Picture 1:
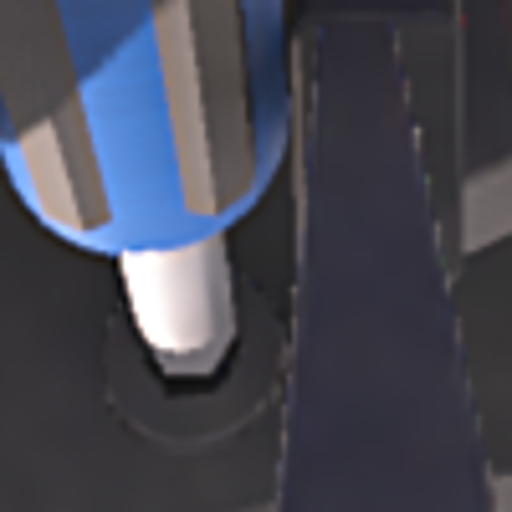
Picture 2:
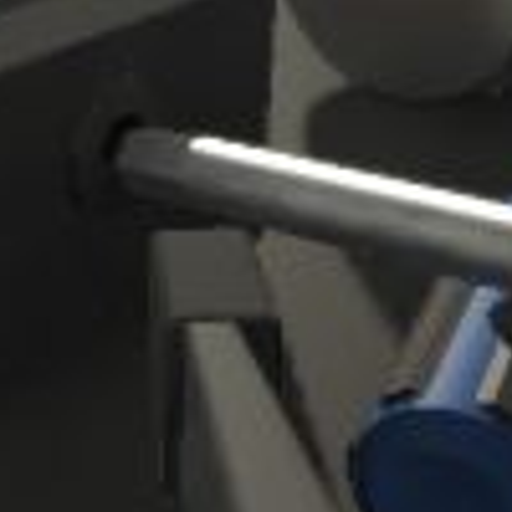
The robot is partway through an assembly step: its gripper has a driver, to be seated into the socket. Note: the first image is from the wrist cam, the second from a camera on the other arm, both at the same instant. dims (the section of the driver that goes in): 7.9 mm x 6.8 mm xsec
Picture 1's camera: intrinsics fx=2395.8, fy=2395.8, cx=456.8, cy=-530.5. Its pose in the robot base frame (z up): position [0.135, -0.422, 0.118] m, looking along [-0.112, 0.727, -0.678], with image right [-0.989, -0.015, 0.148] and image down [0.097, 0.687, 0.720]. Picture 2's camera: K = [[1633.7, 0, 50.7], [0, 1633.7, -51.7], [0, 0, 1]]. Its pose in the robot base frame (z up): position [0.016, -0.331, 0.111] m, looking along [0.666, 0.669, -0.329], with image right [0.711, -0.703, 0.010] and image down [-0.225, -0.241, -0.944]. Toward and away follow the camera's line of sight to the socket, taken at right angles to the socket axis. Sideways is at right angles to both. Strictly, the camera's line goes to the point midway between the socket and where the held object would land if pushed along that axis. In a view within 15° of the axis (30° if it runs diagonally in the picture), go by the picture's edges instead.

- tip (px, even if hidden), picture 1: (189, 333)
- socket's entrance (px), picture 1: (192, 349)
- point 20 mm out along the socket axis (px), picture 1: (176, 245)
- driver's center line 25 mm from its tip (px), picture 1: (173, 248)
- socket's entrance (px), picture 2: (124, 147)
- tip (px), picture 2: (135, 158)
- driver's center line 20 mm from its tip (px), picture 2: (274, 191)
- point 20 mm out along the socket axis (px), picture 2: (261, 208)
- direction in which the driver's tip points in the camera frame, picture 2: [-0.69, -0.09, 0.71]
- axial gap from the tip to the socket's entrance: 1.8 mm
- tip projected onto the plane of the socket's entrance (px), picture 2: (124, 152)
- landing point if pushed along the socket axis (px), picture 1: (191, 342)
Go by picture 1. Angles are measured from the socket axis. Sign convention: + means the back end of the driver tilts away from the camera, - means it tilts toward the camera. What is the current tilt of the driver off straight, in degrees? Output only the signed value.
-9
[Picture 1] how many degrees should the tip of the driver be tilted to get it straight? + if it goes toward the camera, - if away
+9°
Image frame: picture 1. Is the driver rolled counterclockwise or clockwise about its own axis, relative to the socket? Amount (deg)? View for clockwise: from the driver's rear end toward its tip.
clockwise, 7°
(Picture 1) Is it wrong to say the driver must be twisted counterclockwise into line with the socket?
No
